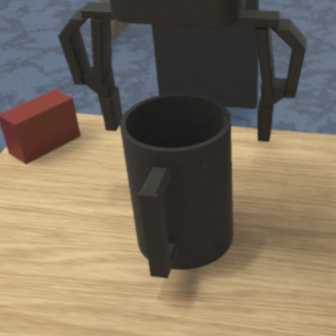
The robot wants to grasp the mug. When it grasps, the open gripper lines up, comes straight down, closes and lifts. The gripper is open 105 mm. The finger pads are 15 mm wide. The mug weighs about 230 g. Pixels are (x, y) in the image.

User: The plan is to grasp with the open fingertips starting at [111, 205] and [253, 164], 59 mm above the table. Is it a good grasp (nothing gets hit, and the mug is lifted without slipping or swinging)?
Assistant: Yes
